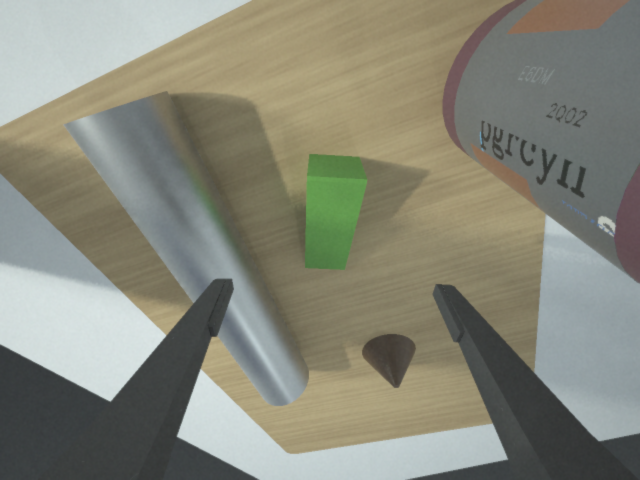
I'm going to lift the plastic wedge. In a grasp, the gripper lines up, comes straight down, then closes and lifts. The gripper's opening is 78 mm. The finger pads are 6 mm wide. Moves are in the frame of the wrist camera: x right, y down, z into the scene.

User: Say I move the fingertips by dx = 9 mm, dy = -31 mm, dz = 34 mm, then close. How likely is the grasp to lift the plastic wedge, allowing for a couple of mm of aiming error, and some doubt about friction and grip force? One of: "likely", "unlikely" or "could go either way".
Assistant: could go either way

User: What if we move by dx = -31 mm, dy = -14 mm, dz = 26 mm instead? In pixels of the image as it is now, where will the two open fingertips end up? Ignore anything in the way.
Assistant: [184, 245] and [347, 250]

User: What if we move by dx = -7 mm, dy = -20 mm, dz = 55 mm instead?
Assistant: [248, 234] and [383, 238]
